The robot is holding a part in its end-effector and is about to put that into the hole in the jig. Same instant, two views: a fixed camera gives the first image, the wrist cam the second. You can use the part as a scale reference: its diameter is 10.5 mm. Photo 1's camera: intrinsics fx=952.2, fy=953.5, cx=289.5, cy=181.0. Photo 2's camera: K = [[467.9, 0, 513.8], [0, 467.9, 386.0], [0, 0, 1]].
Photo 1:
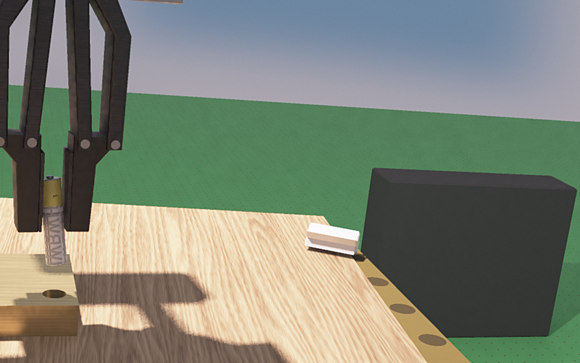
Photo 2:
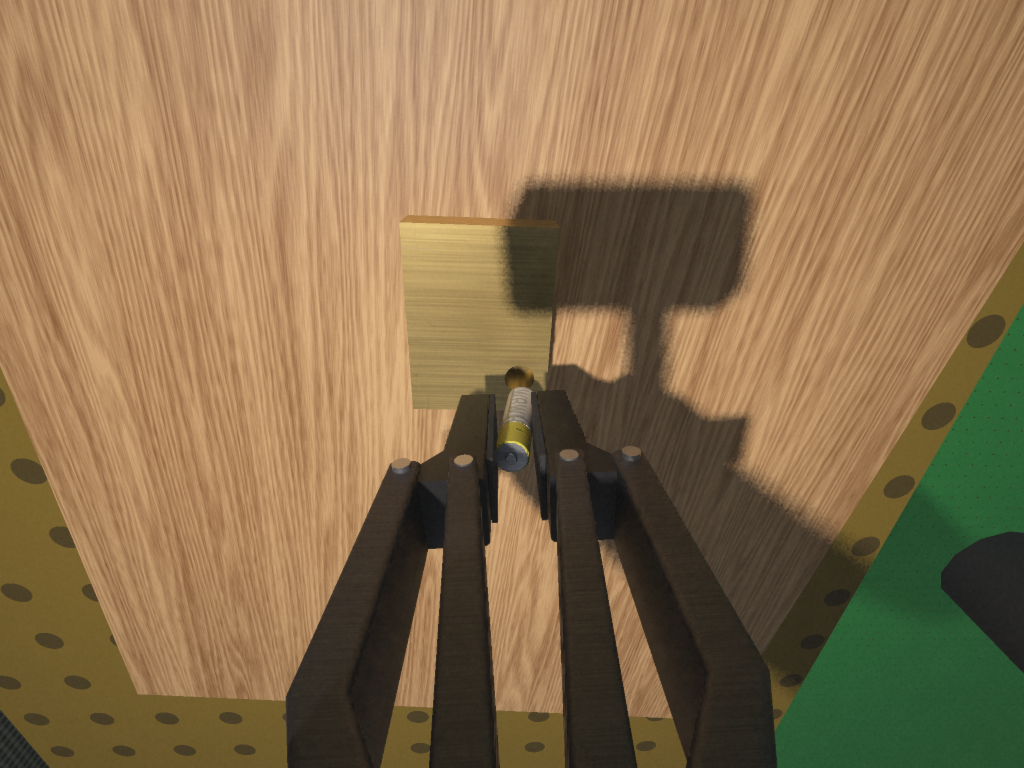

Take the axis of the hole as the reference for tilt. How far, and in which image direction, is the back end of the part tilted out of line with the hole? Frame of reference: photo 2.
6° to the left
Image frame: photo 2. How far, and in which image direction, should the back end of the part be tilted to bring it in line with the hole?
6° to the right
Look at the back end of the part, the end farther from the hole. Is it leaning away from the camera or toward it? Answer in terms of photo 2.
Toward it
